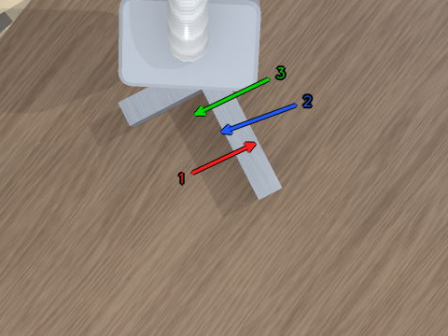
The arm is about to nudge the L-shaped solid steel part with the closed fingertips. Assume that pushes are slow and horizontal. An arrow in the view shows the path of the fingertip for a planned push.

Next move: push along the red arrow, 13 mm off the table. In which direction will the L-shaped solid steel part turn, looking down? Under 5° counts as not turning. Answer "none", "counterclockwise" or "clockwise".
counterclockwise
